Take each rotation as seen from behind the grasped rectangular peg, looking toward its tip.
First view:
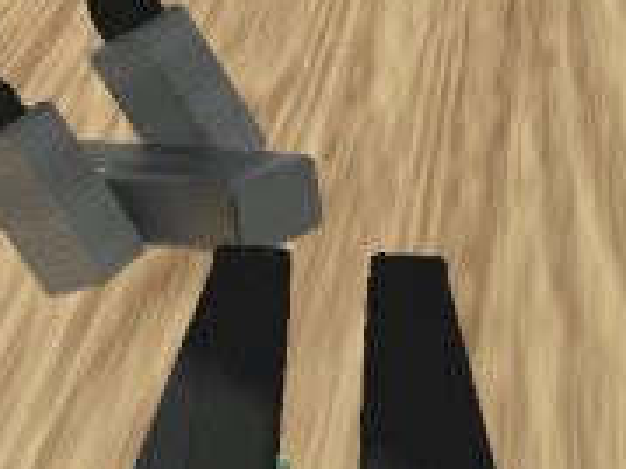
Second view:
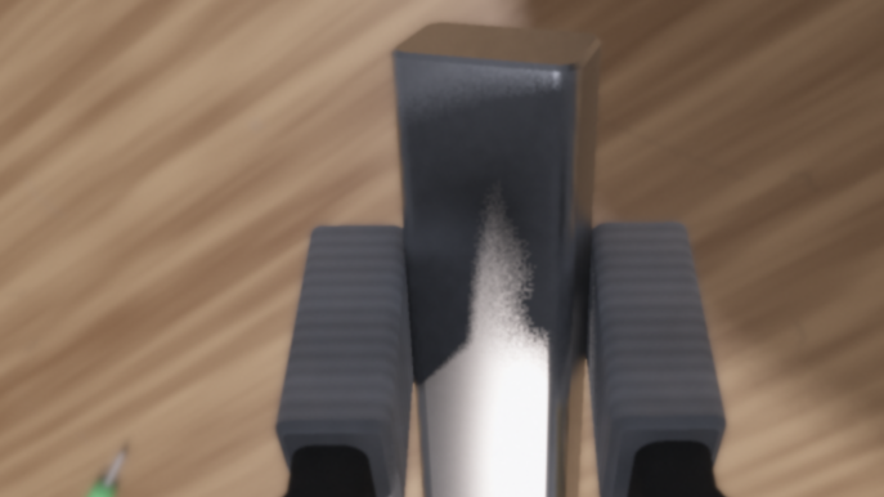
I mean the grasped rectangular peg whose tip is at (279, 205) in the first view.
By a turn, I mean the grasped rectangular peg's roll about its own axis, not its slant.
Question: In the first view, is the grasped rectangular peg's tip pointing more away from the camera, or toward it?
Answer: toward

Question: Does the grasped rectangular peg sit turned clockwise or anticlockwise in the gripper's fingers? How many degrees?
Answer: 17° anticlockwise

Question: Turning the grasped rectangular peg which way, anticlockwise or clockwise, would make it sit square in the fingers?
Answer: clockwise
